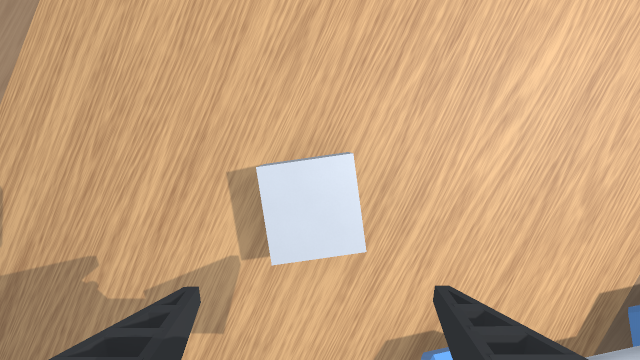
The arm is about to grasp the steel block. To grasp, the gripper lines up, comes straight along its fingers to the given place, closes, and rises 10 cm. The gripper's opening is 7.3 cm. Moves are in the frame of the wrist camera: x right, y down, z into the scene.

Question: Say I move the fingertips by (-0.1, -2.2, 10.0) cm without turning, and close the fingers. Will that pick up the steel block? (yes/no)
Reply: yes
